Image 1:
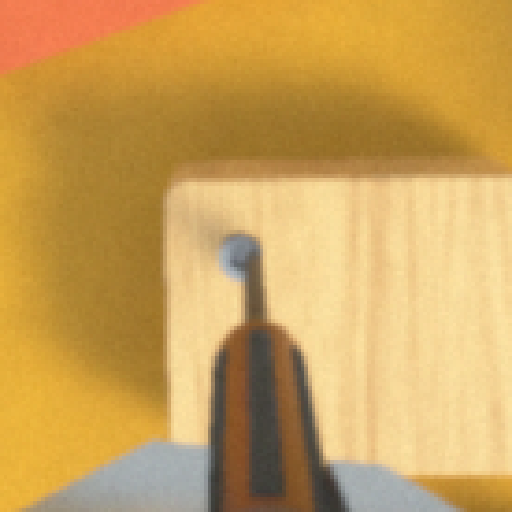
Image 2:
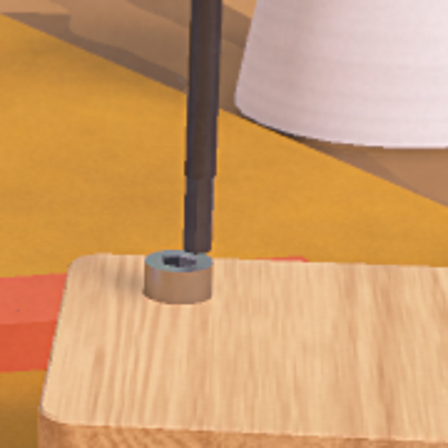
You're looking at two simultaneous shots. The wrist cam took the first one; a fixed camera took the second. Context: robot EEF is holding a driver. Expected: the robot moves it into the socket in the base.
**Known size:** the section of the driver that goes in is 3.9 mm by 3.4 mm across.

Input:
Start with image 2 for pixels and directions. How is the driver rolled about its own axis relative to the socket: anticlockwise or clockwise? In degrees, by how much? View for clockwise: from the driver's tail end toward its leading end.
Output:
Can't tell exactly from this view: somewhere between 14° clockwise and 23° anticlockwise. I'd look again from closer, or from another side.

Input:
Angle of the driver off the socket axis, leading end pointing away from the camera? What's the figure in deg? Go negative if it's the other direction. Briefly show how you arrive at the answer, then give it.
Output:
If it were straight, the driver would be seen about 71° from end-on
It's seen about 71° from end-on
Its tail end leans 71 - 71 = 0°
=> 0
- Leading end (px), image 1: (253, 260)
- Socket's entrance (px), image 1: (241, 259)
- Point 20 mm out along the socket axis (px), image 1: (241, 281)
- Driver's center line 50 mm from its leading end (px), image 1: (256, 325)
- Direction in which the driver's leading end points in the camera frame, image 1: [0.03, -0.05, 1.00]
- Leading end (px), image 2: (197, 250)
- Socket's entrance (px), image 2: (178, 260)
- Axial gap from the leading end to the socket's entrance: 1.5 mm
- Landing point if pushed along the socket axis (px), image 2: (196, 261)
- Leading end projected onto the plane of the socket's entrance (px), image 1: (253, 258)
